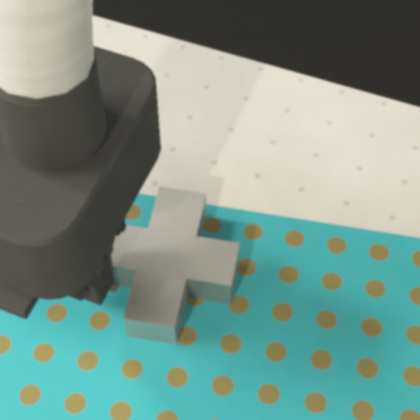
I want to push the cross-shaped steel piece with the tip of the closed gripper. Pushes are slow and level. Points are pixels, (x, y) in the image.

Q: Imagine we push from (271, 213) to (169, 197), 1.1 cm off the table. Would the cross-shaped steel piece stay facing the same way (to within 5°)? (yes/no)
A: no

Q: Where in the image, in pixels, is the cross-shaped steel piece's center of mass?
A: (167, 262)

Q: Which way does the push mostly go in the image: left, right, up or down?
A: left
